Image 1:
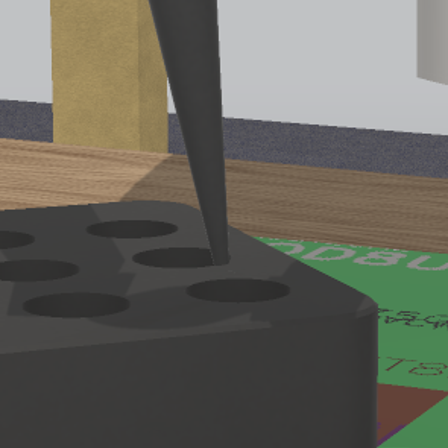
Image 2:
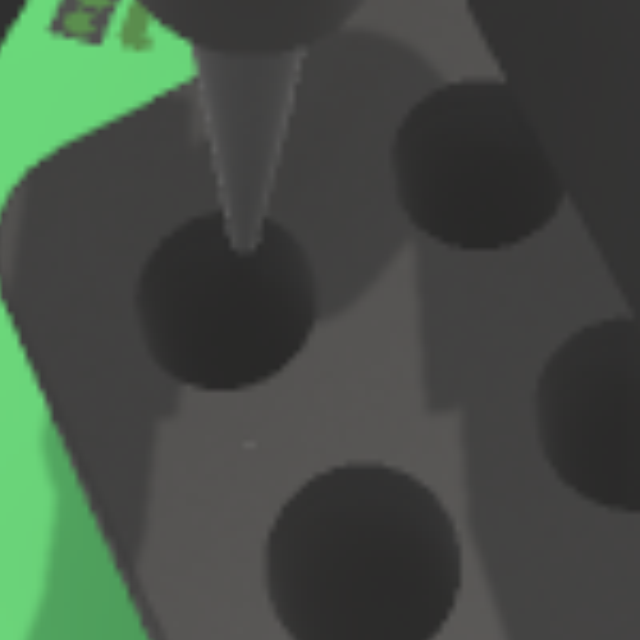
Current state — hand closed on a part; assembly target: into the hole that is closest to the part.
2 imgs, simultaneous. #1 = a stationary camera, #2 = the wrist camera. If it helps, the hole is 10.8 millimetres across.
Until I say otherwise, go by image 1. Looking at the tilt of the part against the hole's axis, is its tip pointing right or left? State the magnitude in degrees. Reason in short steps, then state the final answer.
Tip at (221, 263)
20 mm back along its center line: (192, 65)
If it were straight, that would be at (220, 64)
The difference has a component of 27.8 px left
At about 10.2 px/mm, that's 27.8 / 10.2 = 2.7 mm
Its top leans asin(2.7 / 20) = 8° that way, so its tip points right
Answer: right, 8°
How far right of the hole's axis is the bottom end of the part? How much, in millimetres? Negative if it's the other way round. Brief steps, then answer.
Tip at (221, 263), hole at (238, 290)
Gap along the axis ≈ 3.2 mm
Pushed straight in, it lands at (221, 294)
Its miss has a component of 16.2 px left
Scale that way ≈ 9.92 px/mm
Offset = 16.2 / 9.92 = 1.6 mm
Answer: -1.6
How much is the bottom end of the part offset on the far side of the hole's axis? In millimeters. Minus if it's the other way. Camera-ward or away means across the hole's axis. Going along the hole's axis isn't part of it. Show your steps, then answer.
Image 1: tip at (221, 263), hole at (238, 290)
Image 2: tip at (243, 240), hole at (226, 298)
Let g be the gap along the axis, d the offset away from image 1's camera, and s the offset to the right in image 1
s ≈ -1.6 mm
In image 1 it looks 2.7 mm out along the axis: 0.97 g + 0.22 d = 2.7
In image 2 it looks 2.7 mm out along the axis: 0.43 g - 0.89 d + 0.17 s = 2.7
Solving: g = 3.2 mm, d = -1.8 mm
Answer: -1.8
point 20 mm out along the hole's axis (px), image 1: (237, 93)
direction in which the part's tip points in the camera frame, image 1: [0.14, 0.97, 0.21]
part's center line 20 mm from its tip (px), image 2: (247, 70)
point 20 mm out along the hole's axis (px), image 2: (176, 135)
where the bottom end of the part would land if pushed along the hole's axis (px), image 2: (250, 264)
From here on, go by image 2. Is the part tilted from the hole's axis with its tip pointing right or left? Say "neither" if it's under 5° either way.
left
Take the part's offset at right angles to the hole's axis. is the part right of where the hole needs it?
yes
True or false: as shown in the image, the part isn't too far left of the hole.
True
